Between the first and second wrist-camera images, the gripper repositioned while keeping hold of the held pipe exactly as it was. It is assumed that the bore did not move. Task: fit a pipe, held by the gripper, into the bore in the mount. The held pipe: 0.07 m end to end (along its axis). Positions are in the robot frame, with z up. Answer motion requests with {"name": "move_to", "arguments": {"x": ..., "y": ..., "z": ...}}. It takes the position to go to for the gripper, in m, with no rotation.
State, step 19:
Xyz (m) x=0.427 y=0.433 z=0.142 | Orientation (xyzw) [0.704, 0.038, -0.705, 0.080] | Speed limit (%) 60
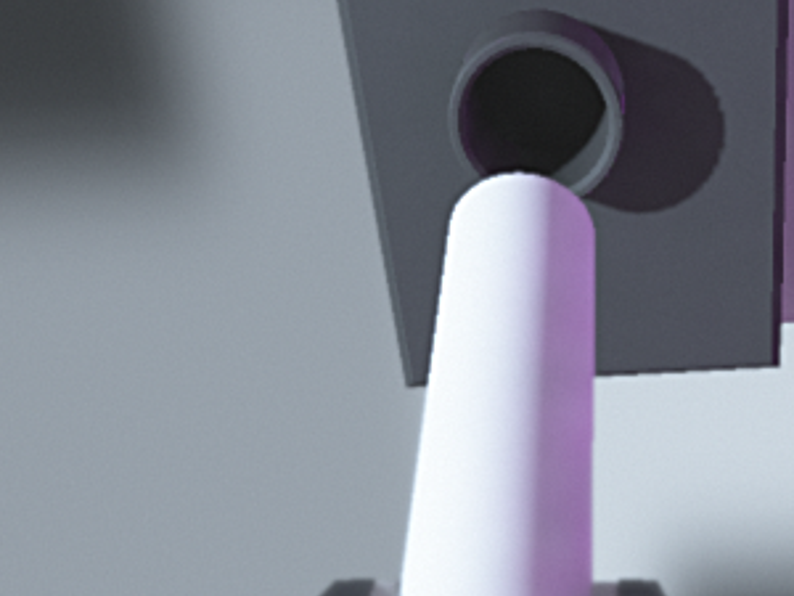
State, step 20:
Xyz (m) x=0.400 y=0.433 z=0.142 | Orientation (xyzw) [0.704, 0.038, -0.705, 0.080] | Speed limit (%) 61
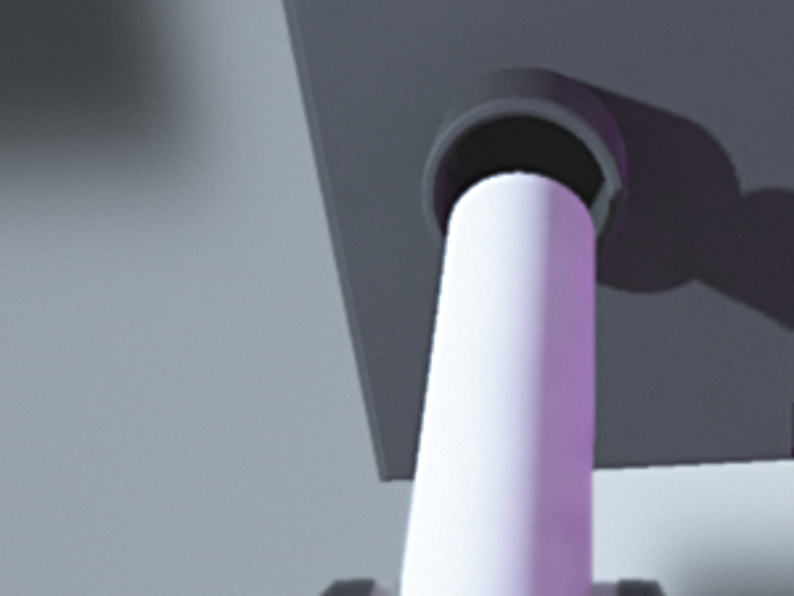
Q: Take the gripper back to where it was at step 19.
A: {"name": "move_to", "arguments": {"x": 0.427, "y": 0.433, "z": 0.142}}
